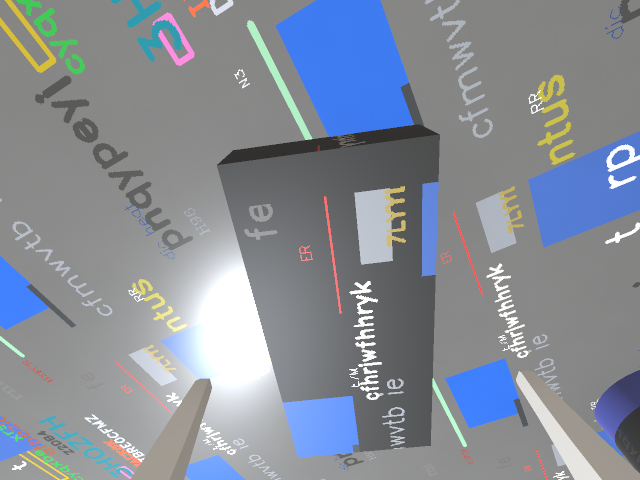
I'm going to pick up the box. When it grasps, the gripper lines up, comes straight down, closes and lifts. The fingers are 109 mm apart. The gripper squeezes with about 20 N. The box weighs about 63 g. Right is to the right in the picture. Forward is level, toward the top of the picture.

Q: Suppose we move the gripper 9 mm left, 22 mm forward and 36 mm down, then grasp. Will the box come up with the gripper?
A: Yes

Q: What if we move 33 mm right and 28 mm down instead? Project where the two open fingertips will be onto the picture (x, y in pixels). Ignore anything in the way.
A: [305, 328] and [557, 322]
